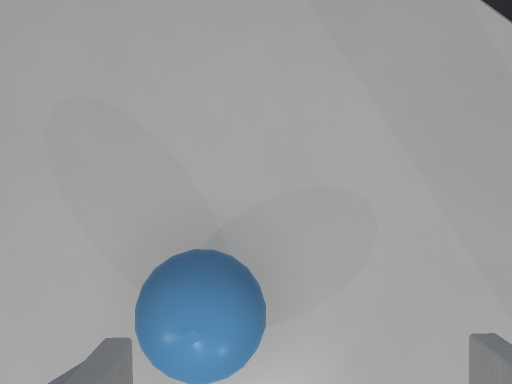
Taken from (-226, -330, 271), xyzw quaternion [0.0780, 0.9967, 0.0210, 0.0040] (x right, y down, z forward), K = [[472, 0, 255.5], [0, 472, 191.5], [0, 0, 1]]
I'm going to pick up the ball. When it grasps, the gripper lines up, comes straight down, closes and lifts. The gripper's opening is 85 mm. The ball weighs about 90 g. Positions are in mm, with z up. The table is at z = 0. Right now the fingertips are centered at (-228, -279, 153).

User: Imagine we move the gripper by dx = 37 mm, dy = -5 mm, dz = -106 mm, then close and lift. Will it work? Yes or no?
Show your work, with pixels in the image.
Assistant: Open fingertips: (113, 279) and (291, 277)
Their height above the table: 47 mm
Way in: clear.
The fingers overlap it by 15 mm from their tips.
They meet a corner or a slope.
That's too steep for friction to hold.
Answer: No

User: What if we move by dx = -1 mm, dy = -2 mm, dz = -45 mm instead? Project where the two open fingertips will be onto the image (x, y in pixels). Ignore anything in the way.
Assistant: (169, 309) and (413, 306)

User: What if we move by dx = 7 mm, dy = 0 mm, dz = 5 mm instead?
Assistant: (99, 383) and (447, 379)
